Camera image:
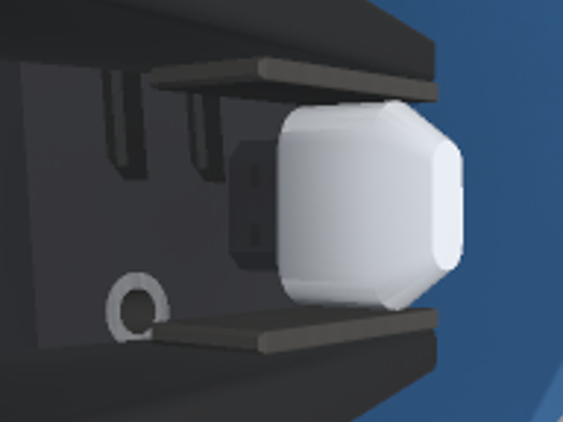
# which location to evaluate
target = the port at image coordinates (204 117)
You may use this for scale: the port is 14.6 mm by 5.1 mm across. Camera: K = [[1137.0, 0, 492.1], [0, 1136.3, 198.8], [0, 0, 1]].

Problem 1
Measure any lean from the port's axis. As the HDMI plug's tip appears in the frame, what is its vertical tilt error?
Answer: Tip tilted up
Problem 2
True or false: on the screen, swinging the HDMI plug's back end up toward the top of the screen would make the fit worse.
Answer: False
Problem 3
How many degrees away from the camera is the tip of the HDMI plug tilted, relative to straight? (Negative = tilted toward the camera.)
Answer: 2°
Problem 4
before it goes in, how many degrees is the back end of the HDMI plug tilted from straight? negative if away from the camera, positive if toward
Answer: +2°
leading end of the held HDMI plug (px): [241, 205]
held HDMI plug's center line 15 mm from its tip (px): [347, 205]
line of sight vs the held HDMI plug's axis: 45 degrees
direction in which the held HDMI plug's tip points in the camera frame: [-0.84, 0.00, 0.55]
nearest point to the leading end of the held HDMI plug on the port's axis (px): [232, 111]
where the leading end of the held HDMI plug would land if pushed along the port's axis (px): [213, 209]
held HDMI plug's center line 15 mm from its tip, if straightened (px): [349, 190]
